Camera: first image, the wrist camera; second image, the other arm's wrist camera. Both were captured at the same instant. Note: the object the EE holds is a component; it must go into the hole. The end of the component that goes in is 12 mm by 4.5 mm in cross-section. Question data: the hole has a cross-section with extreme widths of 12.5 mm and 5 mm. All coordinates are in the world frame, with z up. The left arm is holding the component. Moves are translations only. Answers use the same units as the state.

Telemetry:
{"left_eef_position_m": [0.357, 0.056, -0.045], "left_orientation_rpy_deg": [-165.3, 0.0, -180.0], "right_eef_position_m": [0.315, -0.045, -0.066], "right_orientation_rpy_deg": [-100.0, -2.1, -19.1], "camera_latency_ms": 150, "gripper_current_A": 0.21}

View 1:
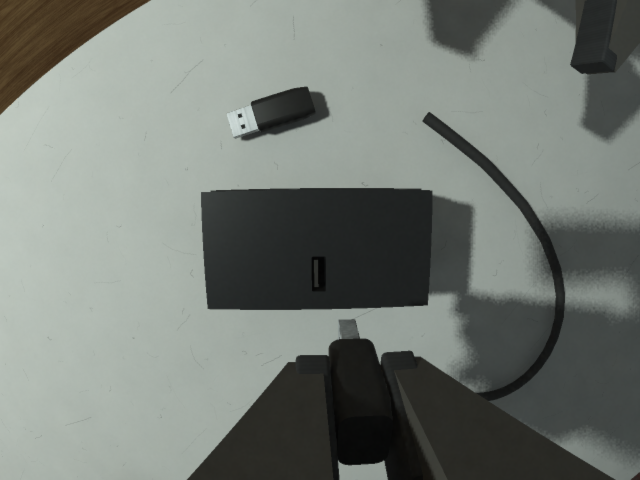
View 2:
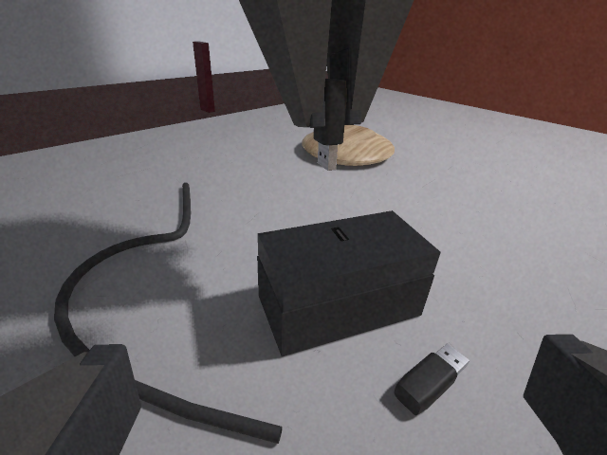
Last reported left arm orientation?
[-165.3, 0.0, -180.0]
